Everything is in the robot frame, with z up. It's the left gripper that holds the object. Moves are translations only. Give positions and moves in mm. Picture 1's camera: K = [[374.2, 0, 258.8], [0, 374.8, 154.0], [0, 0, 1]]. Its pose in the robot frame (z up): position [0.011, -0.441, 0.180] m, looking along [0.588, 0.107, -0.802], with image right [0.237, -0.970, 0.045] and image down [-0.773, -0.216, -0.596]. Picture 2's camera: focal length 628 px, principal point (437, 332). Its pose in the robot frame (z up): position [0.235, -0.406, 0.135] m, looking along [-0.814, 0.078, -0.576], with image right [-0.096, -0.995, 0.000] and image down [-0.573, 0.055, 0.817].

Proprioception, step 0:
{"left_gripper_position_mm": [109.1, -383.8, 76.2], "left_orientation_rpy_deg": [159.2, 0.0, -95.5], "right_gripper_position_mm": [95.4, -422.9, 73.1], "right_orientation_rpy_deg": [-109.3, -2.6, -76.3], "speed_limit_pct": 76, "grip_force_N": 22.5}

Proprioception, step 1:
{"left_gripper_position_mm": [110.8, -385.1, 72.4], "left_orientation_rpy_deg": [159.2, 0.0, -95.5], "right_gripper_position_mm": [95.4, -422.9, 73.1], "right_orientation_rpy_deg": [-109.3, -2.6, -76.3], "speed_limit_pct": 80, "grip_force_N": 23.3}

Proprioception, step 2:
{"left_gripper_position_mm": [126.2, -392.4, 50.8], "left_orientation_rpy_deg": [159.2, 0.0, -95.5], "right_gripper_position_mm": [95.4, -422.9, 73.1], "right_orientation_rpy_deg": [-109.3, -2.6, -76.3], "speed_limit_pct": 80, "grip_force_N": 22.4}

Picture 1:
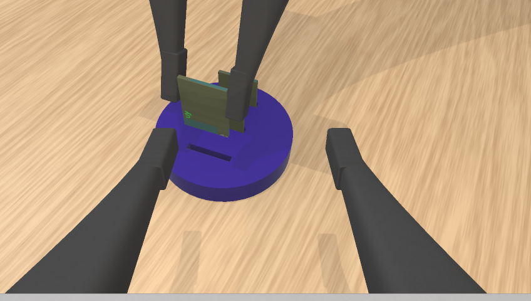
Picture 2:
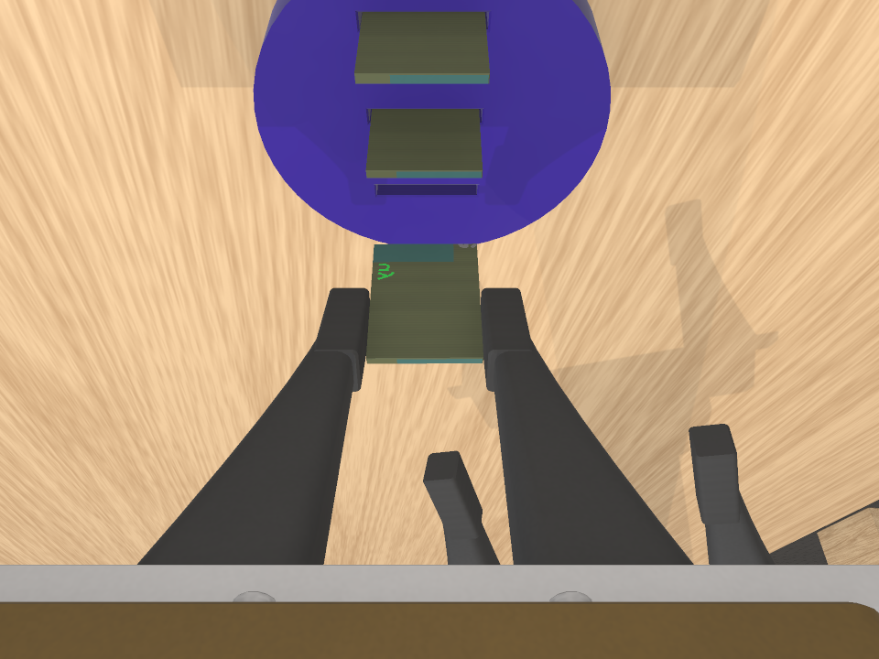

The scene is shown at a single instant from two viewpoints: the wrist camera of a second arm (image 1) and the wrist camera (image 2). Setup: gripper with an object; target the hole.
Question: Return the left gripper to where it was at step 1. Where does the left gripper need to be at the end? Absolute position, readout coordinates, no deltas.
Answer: [110.8, -385.1, 72.4]
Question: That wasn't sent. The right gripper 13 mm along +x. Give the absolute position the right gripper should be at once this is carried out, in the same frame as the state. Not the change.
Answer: [108.4, -422.9, 73.1]
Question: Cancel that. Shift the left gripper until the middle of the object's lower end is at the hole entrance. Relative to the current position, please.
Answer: [0.0, -0.1, -19.0]
